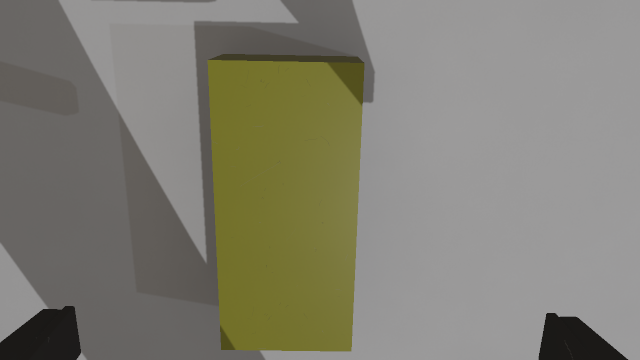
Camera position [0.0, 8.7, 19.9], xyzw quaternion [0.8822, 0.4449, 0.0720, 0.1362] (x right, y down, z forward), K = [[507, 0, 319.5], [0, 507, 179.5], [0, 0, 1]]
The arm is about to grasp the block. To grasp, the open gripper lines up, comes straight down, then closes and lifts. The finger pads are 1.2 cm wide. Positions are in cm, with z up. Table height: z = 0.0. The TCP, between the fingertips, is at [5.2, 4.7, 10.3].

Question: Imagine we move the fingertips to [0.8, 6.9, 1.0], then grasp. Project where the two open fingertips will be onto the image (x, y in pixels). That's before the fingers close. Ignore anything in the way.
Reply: [151, 62] and [429, 68]

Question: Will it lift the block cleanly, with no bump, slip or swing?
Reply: Yes.
